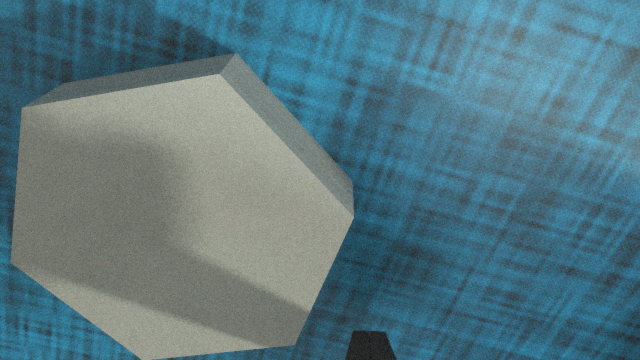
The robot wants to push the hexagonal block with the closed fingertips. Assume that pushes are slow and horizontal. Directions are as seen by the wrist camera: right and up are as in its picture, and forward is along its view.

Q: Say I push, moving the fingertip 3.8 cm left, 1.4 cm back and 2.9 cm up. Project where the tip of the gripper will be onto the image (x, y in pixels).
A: (197, 227)

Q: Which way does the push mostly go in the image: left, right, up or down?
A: left

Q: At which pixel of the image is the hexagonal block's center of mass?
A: (185, 220)

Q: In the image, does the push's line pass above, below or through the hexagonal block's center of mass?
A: Through it

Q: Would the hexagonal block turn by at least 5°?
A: No
